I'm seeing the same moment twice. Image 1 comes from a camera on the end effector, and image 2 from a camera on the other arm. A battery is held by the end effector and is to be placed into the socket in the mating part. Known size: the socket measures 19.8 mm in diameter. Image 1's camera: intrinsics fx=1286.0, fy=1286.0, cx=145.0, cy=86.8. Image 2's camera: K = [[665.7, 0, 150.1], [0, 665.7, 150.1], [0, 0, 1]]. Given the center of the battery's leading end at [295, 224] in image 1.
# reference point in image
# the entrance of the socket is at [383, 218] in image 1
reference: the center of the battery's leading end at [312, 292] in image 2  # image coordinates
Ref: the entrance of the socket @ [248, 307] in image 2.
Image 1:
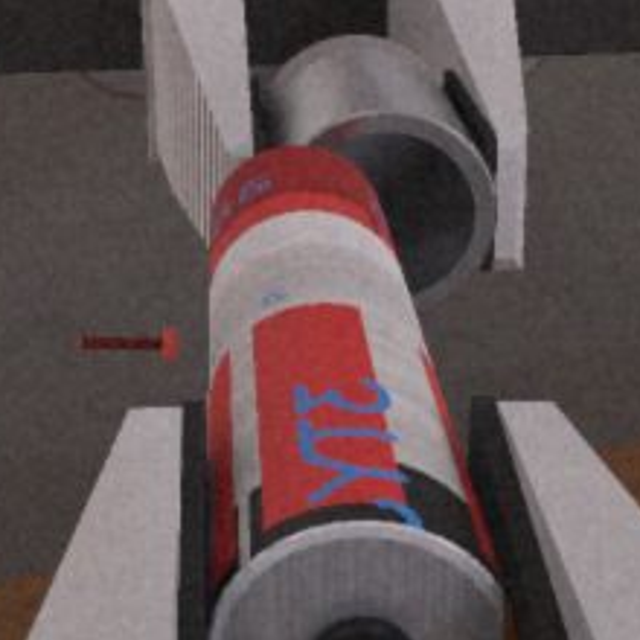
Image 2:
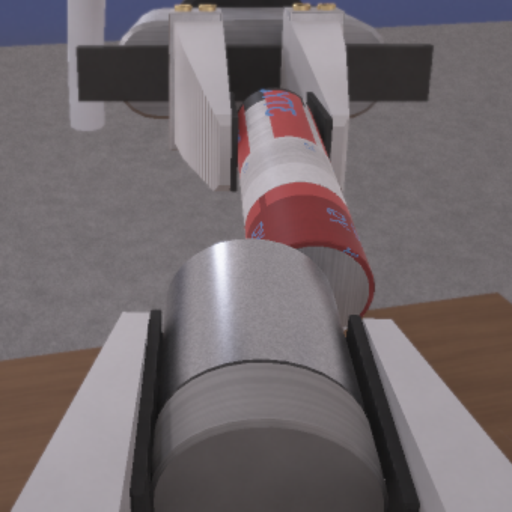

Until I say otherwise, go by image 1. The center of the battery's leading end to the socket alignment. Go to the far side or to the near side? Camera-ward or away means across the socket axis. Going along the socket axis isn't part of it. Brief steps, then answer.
Image 1: tip at [295, 224], socket at [383, 218]
Image 2: tip at [312, 292], socket at [248, 307]
Let g be the gap along the axis, d the offset away from image 1's camera, and s the offset to the right in image 1
s ≈ -9.3 mm
In image 1 it looks -2.0 mm out along the axis: 0.4 g + 0.91 d + 0.07 s = -2.0
In image 2 it looks 1.6 mm out along the axis: 0.63 g - 0.74 d + 0.24 s = 1.6
Solving: g = 2.9 mm, d = -2.7 mm
=> Far side
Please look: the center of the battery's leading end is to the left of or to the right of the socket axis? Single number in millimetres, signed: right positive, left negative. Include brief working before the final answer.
Tip at [295, 224], socket at [383, 218]
Gap along the axis ≈ 3.0 mm
Pushed straight in, it lands at [293, 213]
Its miss has a component of 86.2 px left
Scale that way ≈ 9.24 px/mm
Offset = 86.2 / 9.24 = 9.3 mm
=> -9.3
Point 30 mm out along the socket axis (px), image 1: [426, 351]
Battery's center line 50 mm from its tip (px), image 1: [338, 505]
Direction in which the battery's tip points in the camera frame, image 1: [0.05, -0.29, 0.96]
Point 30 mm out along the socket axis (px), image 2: [239, 205]
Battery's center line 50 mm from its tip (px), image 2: [279, 150]
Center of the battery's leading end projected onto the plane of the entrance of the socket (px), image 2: [315, 305]
